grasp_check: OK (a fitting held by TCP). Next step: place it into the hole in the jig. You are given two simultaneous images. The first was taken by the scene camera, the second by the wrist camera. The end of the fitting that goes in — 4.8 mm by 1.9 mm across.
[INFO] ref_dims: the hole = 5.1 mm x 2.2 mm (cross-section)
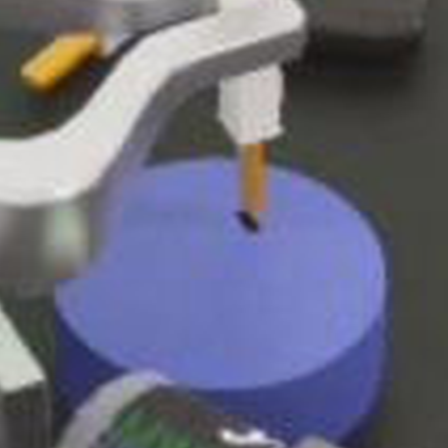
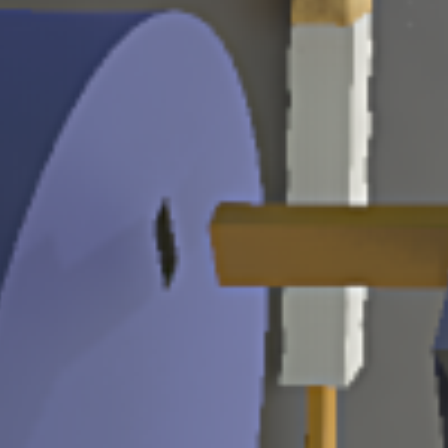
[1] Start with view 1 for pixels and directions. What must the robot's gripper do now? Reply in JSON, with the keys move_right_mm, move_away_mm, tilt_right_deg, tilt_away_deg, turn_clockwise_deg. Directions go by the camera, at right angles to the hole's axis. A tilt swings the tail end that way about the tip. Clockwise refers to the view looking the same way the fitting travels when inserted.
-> {"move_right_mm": 0.0, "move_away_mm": 0.0, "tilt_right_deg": 0, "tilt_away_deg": 0, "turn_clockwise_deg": 0}

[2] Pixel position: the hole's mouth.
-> (248, 220)

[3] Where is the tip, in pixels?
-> (248, 205)

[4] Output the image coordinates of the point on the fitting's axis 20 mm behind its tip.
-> (249, 100)

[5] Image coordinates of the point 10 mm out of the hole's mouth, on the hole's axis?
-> (249, 169)

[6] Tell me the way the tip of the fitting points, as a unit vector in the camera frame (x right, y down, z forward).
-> [-0.06, 0.59, 0.81]

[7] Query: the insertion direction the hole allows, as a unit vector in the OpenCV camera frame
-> [-0.06, 0.59, 0.81]

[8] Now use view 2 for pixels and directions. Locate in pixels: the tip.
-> (217, 244)

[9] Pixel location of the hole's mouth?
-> (166, 244)

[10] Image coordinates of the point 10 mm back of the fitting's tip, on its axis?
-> (389, 245)

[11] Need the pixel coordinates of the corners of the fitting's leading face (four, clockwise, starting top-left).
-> (216, 201), (227, 263), (218, 287), (207, 225)

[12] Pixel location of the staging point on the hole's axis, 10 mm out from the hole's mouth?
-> (338, 245)

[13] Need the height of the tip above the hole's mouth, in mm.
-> 3.0 mm

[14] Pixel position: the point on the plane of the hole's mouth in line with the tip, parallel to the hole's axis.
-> (166, 244)

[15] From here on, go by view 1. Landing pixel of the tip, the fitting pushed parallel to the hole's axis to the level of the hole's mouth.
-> (248, 220)
